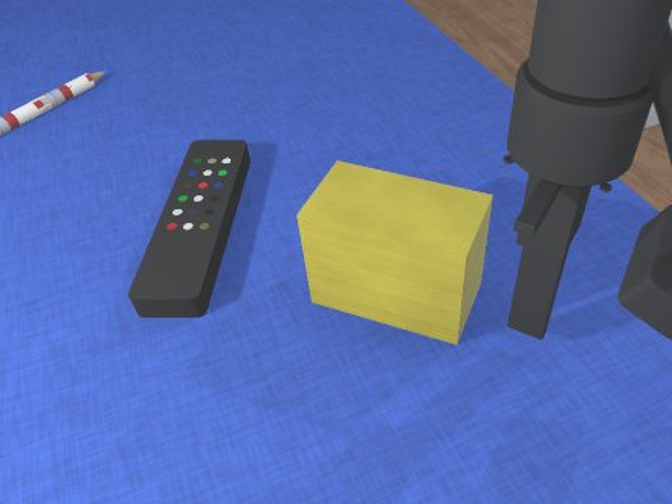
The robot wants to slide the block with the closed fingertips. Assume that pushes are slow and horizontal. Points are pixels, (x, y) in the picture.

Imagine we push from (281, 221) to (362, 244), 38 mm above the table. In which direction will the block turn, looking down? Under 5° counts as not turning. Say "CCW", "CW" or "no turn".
no turn
